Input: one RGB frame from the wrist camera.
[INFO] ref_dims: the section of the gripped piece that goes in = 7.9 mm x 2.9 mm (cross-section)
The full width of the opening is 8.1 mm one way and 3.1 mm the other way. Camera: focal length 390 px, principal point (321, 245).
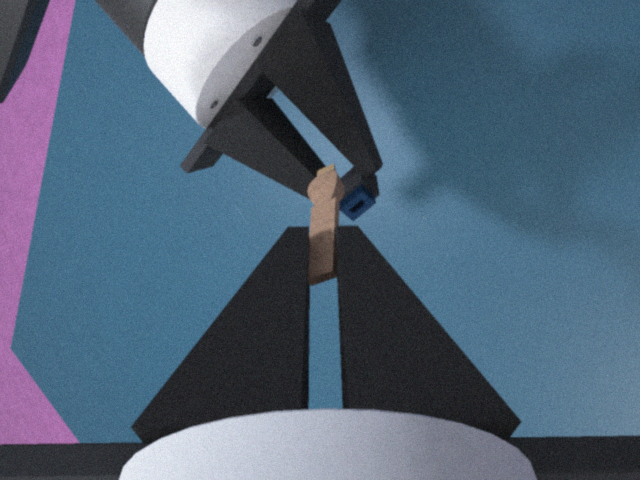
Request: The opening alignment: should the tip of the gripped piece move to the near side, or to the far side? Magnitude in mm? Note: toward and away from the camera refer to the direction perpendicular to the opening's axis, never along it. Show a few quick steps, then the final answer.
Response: Leading end at (327, 169), opening at (357, 206)
Gap along the axis ≈ 0.7 mm
Pushed straight in, it lands at (327, 168)
Its miss has a component of 39.1 px to the near side
Scale that way ≈ 2.0 px/mm
Offset = 39.1 / 2.0 = 19.6 mm
Answer: 19.6 mm to the far side
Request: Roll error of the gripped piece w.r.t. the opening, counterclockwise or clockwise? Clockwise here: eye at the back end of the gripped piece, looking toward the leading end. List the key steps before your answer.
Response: Across its leading end, its midline runs from (320, 172) to (334, 166)
Matched to the opening, that would run from (322, 174) to (332, 164)
So it's rolled about 20° clockwise
Answer: clockwise
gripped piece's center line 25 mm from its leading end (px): (325, 202)
